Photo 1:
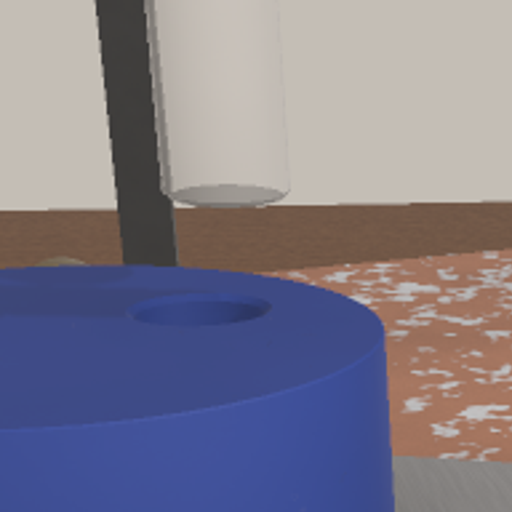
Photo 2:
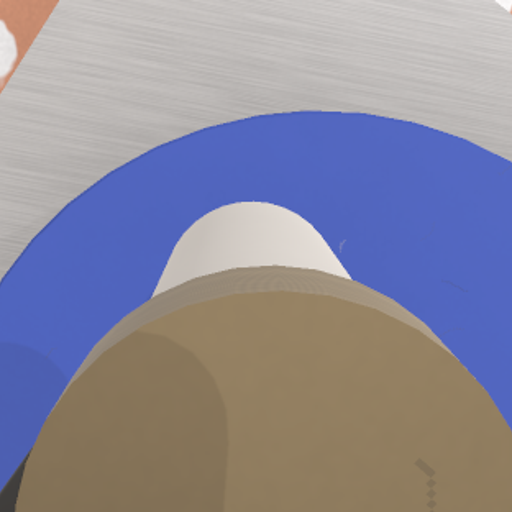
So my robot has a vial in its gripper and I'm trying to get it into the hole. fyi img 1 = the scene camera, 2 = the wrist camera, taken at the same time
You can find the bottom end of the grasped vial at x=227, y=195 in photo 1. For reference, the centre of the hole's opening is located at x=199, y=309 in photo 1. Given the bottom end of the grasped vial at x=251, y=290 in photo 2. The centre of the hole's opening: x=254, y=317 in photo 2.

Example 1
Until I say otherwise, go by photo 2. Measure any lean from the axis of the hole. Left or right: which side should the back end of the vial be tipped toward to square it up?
Left
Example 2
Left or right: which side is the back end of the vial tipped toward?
Right
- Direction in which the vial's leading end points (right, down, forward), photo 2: [-0.02, -0.29, 0.96]
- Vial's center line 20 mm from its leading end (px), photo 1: x=218, y=77
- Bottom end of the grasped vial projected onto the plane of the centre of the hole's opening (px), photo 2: x=253, y=270
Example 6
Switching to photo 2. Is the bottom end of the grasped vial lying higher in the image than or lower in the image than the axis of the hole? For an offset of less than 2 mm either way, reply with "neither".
Higher
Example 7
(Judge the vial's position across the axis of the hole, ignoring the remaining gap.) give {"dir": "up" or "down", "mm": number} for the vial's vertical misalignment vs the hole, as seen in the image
{"dir": "up", "mm": 6.5}
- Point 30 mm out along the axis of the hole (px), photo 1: x=183, y=135
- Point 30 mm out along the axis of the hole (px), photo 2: x=251, y=360
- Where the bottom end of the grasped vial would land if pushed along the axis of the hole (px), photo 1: x=236, y=305
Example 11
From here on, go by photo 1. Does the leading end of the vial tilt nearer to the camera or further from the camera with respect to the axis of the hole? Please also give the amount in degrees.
2 degrees further
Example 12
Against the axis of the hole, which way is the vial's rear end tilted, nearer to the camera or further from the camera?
Nearer
